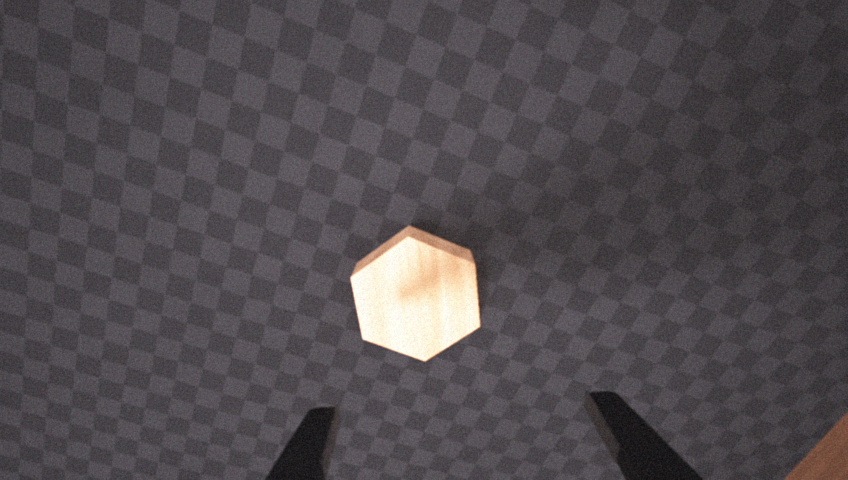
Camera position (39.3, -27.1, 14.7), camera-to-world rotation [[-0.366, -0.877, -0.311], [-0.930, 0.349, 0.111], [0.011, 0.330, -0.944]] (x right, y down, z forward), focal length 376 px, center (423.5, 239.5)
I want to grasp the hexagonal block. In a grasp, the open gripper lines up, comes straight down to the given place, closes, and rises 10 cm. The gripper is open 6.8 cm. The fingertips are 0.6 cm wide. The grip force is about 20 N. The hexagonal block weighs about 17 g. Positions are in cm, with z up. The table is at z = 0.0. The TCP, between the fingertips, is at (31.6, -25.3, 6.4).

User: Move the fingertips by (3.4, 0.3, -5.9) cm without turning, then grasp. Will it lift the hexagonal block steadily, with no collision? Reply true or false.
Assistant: false
